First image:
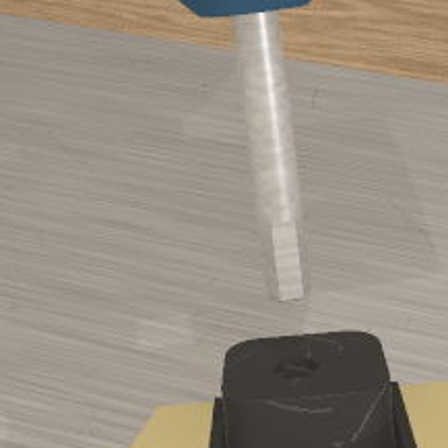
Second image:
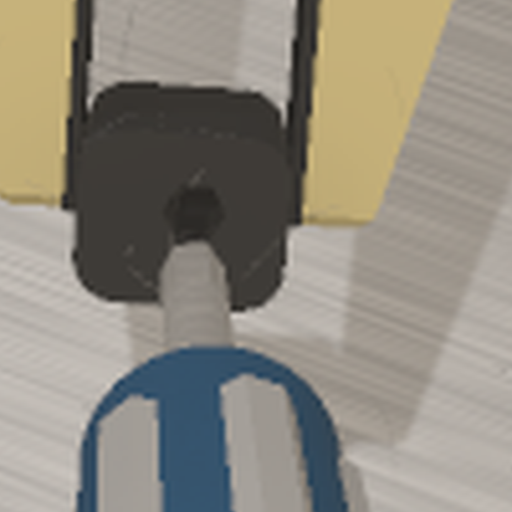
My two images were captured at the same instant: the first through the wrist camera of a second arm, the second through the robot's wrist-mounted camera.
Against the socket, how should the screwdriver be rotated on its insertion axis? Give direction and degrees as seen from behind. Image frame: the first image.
Clockwise 8°

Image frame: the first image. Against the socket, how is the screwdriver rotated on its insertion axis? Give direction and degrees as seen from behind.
Anticlockwise 8°

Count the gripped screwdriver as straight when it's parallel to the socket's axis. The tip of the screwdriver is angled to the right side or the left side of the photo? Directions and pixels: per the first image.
It is angled to the right side.

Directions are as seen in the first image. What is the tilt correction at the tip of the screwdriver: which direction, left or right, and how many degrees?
Left, 2°

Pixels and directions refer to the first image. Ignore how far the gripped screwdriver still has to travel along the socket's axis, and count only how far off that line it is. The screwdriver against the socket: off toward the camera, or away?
away

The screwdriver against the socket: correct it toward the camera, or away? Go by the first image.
toward the camera
